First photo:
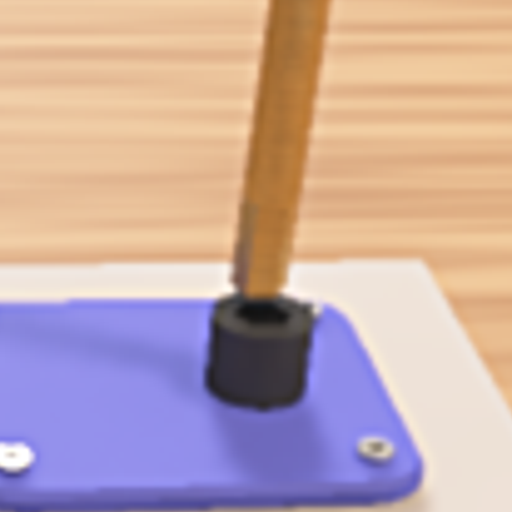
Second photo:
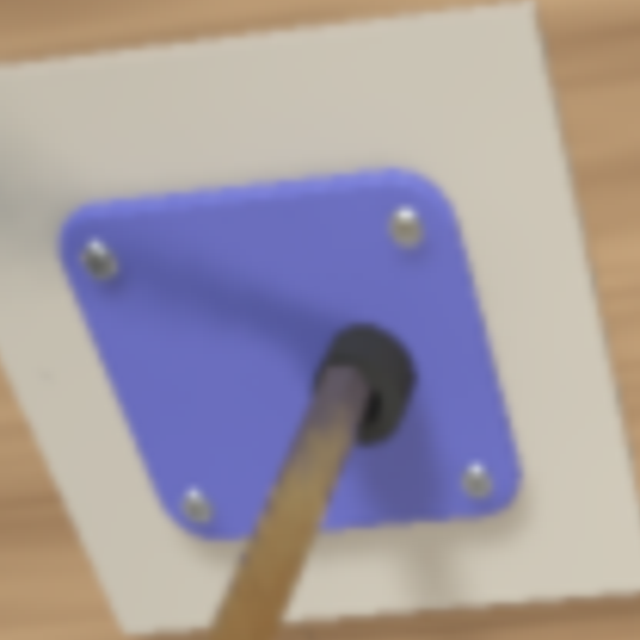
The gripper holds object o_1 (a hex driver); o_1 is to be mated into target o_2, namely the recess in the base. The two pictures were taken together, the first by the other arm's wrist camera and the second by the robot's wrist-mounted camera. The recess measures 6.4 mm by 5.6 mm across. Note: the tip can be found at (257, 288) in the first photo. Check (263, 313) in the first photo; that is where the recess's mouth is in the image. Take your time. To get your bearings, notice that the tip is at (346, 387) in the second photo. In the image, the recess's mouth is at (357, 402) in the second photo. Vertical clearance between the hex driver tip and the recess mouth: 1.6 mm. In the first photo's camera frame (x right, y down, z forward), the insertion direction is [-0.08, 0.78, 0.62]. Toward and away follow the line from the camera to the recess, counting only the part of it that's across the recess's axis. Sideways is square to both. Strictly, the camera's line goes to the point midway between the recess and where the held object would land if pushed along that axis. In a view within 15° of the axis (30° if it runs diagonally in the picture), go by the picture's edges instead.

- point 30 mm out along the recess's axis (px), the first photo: (294, 29)
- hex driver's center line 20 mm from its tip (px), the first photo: (285, 100)
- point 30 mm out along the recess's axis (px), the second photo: (298, 537)
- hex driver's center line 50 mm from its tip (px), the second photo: (254, 607)
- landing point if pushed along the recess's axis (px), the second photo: (348, 380)
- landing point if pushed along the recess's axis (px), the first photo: (255, 302)
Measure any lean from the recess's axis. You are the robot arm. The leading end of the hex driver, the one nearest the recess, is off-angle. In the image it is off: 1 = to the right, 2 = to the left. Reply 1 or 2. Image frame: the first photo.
2
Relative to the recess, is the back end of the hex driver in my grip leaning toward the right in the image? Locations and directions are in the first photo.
Yes
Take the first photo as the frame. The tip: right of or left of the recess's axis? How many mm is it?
left, 0.9 mm
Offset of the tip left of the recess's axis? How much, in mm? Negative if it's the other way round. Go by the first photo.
0.9
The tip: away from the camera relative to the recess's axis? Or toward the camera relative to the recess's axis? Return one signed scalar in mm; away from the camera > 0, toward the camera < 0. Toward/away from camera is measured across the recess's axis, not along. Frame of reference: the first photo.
2.4
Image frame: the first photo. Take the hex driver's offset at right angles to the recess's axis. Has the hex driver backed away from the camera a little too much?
Yes
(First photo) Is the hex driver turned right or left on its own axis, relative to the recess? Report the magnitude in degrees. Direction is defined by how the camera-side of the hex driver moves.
Can't tell exactly from this view: somewhere between 17 degrees left and 13 degrees right. A closer look or another angle would help.
